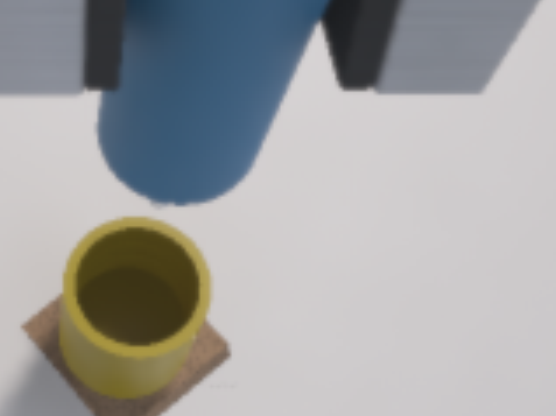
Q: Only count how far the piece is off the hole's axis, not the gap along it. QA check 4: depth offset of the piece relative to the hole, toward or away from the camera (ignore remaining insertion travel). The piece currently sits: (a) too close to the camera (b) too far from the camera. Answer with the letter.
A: b
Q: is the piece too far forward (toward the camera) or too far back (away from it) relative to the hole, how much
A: too far back, 1.4 mm
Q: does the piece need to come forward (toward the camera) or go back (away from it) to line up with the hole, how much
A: forward, 1.4 mm
